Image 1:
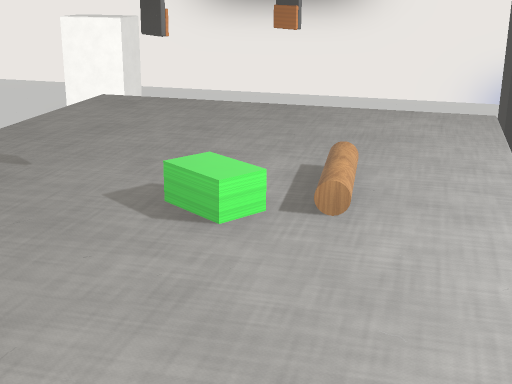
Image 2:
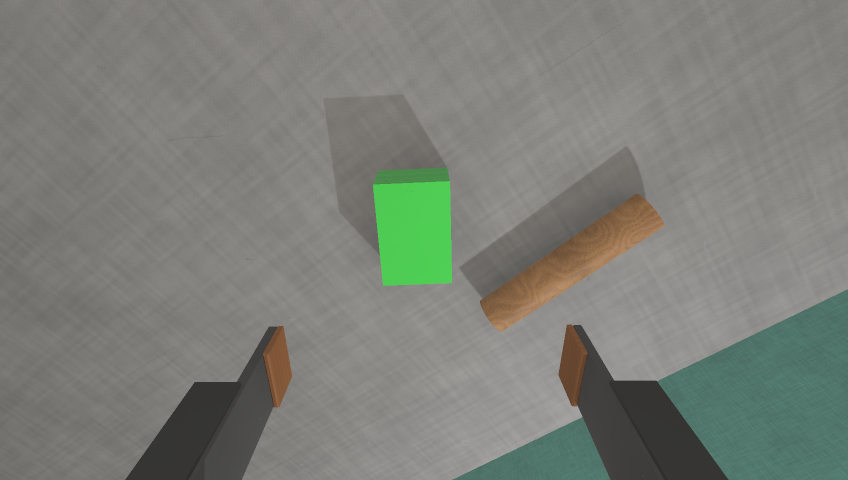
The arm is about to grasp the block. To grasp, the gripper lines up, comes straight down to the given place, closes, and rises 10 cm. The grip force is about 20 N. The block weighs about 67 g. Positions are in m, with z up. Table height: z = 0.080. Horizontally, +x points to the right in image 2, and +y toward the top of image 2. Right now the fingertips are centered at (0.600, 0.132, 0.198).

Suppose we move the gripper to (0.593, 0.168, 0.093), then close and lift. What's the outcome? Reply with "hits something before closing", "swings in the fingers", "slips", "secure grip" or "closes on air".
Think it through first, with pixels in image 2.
Open fingertips: (323, 177) and (499, 176)
Their height above the table: 0.013 m
Way in: clear.
The fingers overlap it by 0.016 m from their tips.
Width at the pads: 0.040 m
Once gripped, the pads press on it head-on.
Weight: about 67 g
Center of mass: (415, 226), 0.027 m horizontally from the middle of where it's gripped
The pads can hold that.
Answer: secure grip

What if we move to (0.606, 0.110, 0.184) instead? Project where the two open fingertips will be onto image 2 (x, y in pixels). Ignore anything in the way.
(320, 371) and (559, 370)

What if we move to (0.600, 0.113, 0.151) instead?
(323, 317) and (526, 316)
